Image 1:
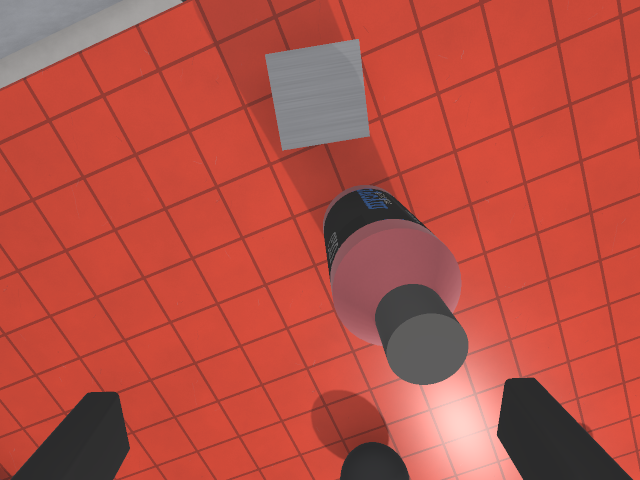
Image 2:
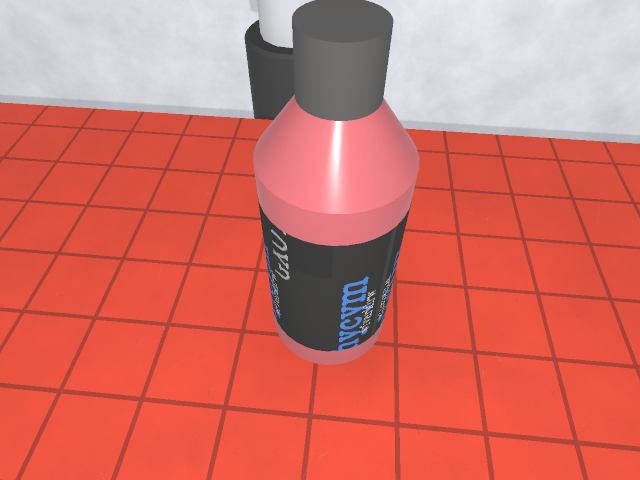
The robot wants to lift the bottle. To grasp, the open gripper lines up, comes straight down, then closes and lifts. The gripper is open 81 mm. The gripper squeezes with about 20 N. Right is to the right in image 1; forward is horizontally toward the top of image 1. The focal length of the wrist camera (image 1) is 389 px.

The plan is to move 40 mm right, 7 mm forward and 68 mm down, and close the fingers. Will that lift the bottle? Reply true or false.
false
